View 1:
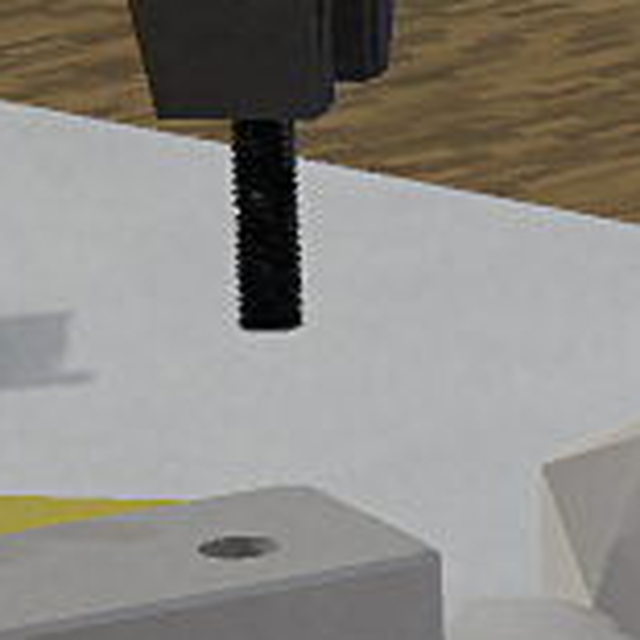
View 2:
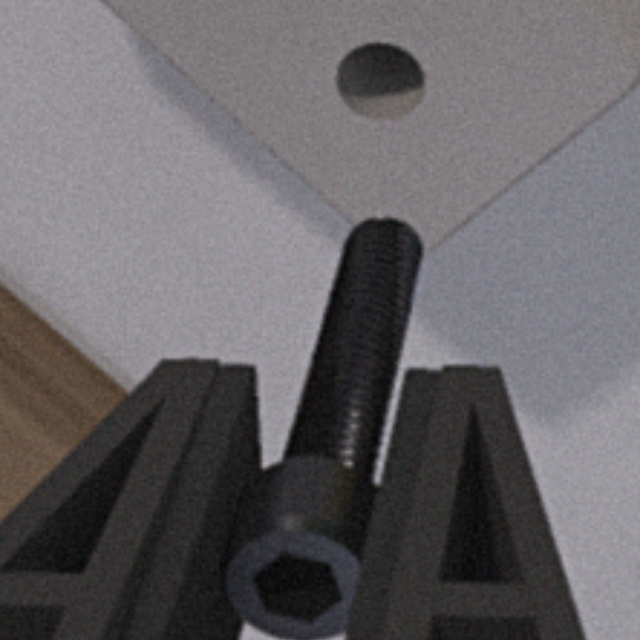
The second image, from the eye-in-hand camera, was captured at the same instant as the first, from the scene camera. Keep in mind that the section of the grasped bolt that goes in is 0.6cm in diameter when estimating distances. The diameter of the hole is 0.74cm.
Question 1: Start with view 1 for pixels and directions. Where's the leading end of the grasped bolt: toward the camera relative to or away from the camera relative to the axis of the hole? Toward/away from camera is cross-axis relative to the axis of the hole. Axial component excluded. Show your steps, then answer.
View 1: tip at (271, 325), hole at (240, 547)
View 2: tip at (384, 248), hole at (381, 82)
Let g be the gap along the axis, d the offset away from view 1's camera, and s the offset to the right in view 1
s ≈ 3.7 mm
In view 1 it looks 19.3 mm out along the axis: 0.96 g + 0.27 d = 19.3
In view 2 it looks 3.8 mm across the axis (right is positive): 0.81 d + 0.58 s = 3.8
Solving: g = 19.5 mm, d = 2.0 mm
Final answer: away
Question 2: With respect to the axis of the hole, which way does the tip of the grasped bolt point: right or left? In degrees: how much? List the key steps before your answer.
Tip at (271, 325)
10 mm back along its center line: (266, 215)
If it were straight, that would be at (265, 215)
The difference has a component of 1.1 px right
At about 11.57 px/mm, that's 1.1 / 11.57 = 0.1 mm
Its back end leans asin(0.1 / 10) = 1° that way, so its tip points left
Final answer: 1 deg left
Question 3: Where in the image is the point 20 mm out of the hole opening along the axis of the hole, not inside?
(228, 327)
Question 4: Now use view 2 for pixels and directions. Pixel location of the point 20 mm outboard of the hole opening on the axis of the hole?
(339, 217)
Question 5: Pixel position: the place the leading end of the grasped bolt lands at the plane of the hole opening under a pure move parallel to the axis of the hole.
(420, 113)
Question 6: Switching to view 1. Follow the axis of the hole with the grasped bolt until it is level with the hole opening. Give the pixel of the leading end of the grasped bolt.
(282, 538)
